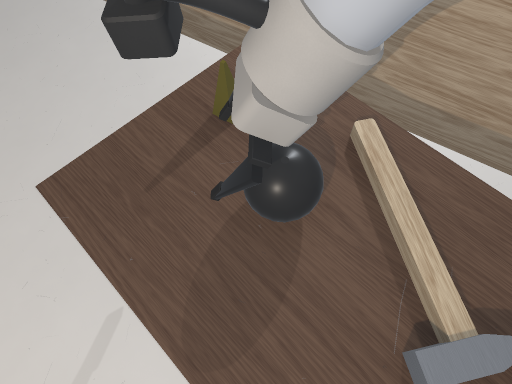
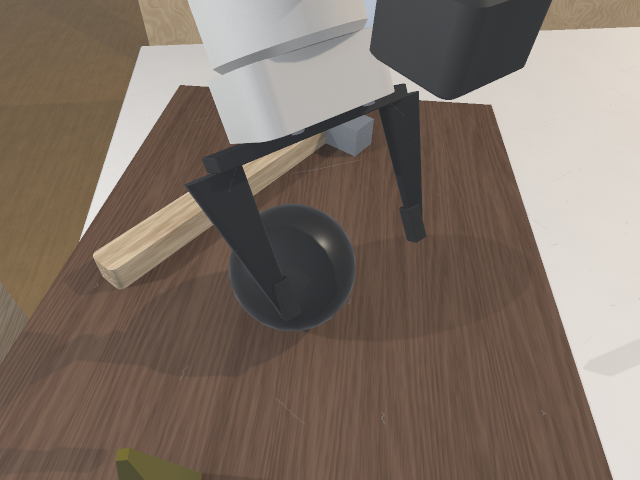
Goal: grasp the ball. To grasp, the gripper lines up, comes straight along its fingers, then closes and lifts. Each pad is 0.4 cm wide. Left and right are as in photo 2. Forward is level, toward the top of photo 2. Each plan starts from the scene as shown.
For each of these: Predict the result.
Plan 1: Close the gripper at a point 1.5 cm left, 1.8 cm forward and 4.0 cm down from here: It slips out of the fingers as they lift.
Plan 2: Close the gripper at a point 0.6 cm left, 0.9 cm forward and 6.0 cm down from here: It slips out as the fingers close.
